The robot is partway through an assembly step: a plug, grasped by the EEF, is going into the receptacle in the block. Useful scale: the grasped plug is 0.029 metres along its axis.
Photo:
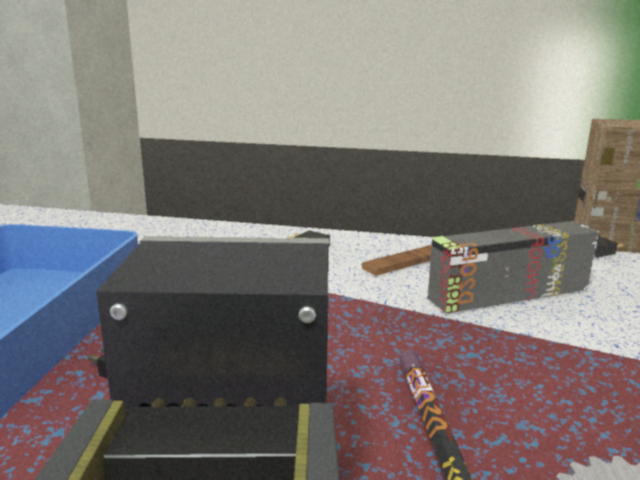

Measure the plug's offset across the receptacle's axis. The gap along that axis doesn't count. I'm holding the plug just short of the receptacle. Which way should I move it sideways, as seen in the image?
Left.
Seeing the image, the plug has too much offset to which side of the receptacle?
The right
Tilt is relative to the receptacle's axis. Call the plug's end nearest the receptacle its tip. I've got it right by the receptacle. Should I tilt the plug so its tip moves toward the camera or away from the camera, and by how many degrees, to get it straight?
Tip toward the camera, 6°
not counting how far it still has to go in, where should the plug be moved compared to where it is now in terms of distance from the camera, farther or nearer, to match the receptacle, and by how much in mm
farther, 9.2 mm
